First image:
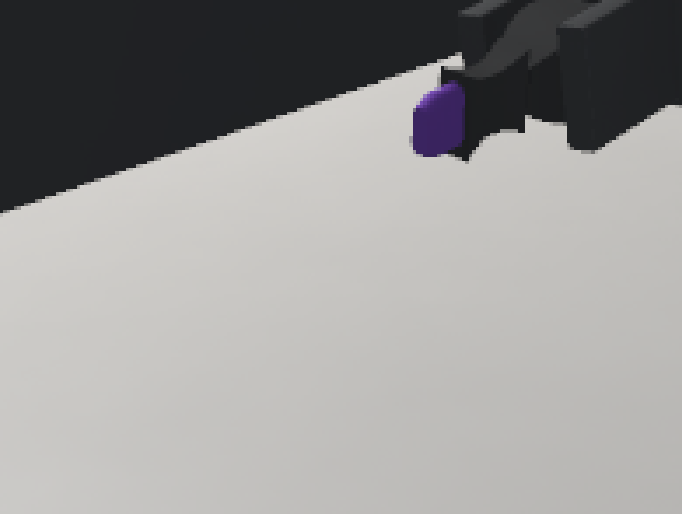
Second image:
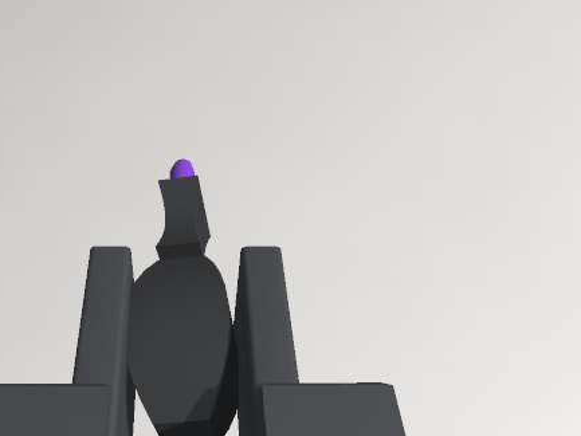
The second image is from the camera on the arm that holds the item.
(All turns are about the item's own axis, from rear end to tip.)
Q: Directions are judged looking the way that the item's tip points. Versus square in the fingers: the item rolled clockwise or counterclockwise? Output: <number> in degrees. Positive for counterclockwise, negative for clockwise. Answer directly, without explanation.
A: 9.8

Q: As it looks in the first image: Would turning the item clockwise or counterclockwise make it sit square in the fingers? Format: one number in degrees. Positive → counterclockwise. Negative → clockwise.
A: 9.8
